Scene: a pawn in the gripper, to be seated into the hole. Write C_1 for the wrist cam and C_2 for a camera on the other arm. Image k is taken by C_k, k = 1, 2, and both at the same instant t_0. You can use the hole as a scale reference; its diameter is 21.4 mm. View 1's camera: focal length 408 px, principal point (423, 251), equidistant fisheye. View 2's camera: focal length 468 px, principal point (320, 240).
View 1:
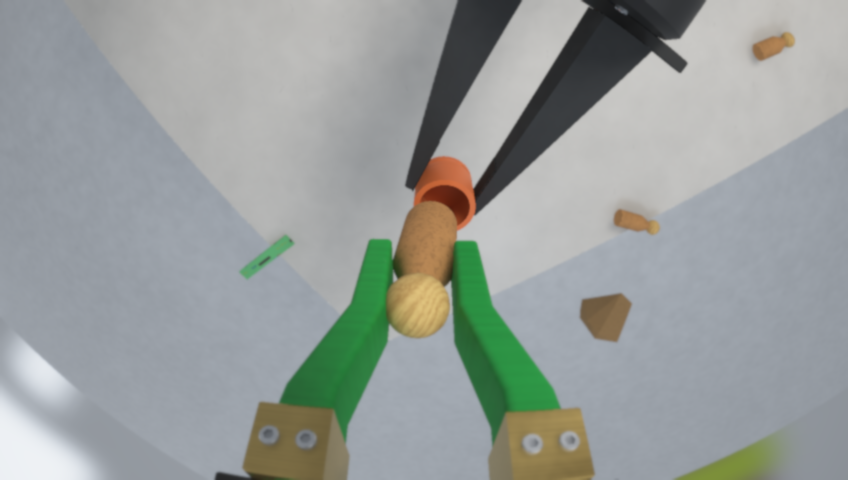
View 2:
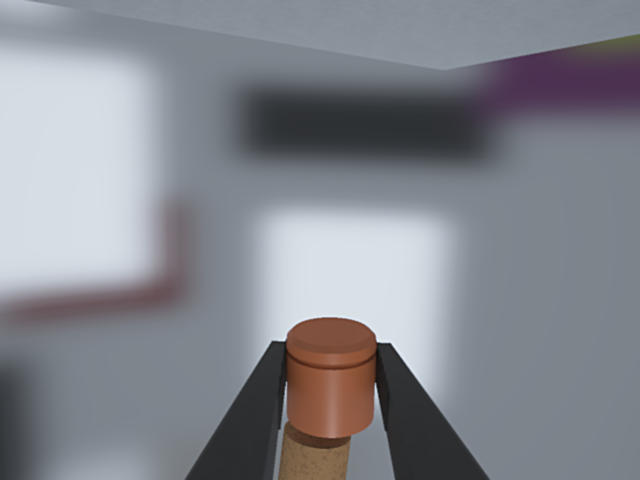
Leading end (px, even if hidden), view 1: (430, 225)
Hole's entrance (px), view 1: (444, 207)
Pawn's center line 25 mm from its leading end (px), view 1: (425, 255)
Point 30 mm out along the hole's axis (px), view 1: (445, 250)
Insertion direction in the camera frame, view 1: [0.03, -0.60, 0.80]
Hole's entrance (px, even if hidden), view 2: (330, 412)
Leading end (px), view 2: (317, 429)
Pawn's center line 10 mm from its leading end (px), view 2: (314, 459)
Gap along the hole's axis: 8.9 mm
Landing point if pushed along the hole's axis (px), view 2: (318, 403)
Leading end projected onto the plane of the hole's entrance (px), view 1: (431, 213)
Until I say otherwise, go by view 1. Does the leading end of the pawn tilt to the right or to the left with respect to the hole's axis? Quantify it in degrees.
3° right
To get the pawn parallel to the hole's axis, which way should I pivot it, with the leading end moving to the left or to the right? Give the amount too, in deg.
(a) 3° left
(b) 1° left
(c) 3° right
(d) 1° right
a
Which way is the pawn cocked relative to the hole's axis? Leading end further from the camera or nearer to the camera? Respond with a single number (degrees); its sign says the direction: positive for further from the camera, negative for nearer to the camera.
8
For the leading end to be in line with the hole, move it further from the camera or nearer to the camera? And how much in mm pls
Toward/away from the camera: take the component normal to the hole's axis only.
3.0 mm nearer
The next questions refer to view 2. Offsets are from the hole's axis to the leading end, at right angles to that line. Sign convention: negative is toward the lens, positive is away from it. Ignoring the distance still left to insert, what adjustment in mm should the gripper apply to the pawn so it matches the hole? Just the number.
-5.0
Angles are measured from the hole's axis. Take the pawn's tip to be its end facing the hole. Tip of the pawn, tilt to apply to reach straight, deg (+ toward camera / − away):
6°
